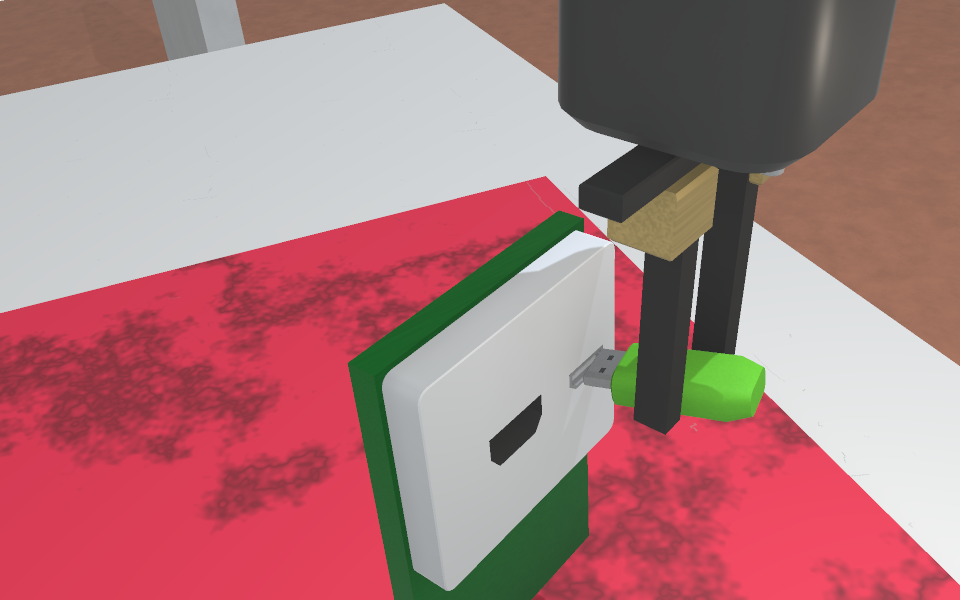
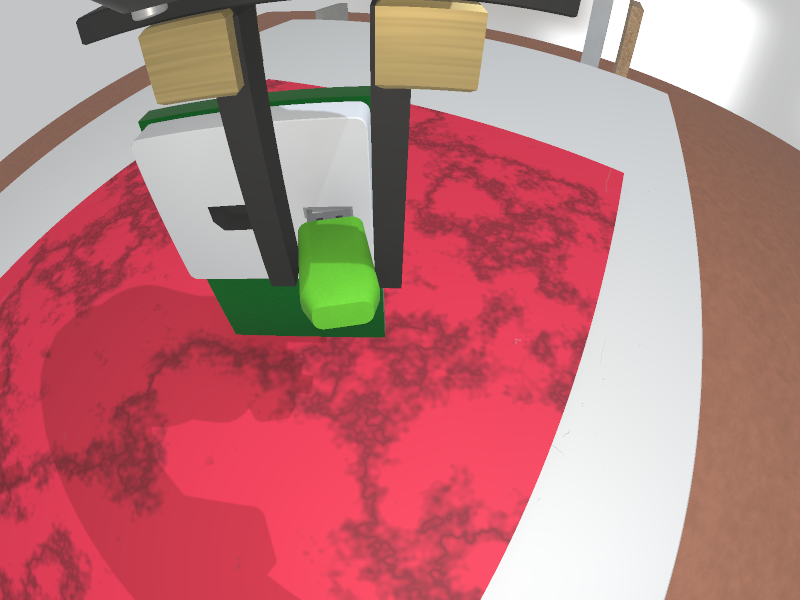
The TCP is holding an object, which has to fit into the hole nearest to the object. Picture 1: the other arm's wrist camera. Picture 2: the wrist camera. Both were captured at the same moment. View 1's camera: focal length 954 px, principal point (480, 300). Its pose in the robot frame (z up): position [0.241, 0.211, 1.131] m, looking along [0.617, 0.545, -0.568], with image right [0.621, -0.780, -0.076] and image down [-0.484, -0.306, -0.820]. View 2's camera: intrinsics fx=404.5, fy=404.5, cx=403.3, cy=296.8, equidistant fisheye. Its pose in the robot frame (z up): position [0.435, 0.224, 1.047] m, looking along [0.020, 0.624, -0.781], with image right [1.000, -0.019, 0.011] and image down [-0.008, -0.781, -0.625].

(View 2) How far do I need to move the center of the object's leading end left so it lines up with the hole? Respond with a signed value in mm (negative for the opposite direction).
+0.3
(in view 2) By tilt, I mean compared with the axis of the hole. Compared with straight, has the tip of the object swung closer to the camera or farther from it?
farther
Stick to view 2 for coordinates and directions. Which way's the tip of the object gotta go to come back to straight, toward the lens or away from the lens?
Toward
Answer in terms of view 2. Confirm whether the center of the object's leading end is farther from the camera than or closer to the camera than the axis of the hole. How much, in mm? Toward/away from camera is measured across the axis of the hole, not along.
0.7 mm closer
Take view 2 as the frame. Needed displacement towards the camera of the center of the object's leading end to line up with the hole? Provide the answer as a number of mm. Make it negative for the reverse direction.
-0.7
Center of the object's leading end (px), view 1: (593, 368)
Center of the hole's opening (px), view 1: (586, 369)
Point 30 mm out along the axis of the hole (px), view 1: (682, 410)
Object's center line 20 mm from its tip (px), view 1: (662, 378)
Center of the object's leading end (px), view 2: (328, 217)
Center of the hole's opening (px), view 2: (328, 214)
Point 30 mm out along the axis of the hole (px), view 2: (315, 284)
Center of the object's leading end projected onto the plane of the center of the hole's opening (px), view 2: (329, 213)
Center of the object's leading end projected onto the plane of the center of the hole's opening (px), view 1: (587, 366)
